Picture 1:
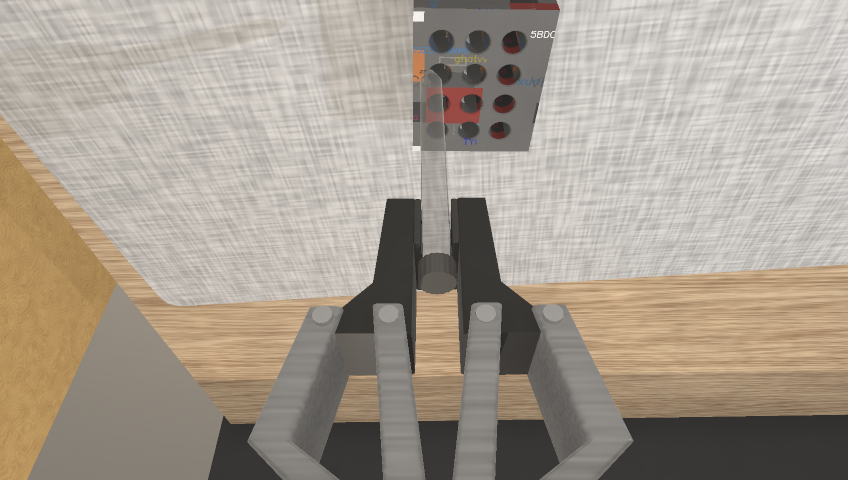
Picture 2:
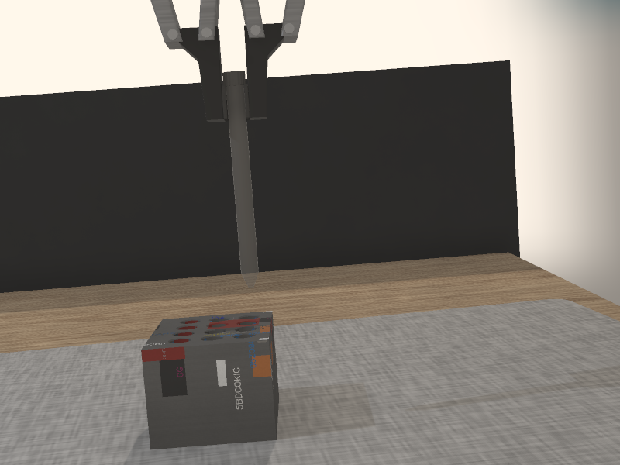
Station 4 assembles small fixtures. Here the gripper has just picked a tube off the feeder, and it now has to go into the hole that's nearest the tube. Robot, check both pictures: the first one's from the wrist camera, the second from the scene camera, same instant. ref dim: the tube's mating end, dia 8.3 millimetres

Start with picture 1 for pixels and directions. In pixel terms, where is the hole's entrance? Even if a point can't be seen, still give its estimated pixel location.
(441, 42)
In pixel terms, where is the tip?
(430, 72)
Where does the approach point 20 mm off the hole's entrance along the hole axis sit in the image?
(443, 68)
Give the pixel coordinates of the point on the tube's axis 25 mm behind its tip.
(431, 110)
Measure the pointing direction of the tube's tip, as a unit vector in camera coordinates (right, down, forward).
[-0.01, -0.76, 0.64]
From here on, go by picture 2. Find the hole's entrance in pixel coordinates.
(244, 335)
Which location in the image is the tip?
(251, 287)
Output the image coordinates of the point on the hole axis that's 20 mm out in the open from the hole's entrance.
(241, 293)
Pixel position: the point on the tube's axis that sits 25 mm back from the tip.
(246, 235)
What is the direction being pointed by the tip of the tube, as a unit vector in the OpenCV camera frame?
[0.07, 0.99, 0.10]
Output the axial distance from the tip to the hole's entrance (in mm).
22.4
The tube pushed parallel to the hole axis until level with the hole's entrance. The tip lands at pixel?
(254, 334)
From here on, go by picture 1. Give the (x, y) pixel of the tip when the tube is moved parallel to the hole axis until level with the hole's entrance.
(429, 42)
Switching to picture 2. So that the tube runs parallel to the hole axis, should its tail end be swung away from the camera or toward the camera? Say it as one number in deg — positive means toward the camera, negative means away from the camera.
0
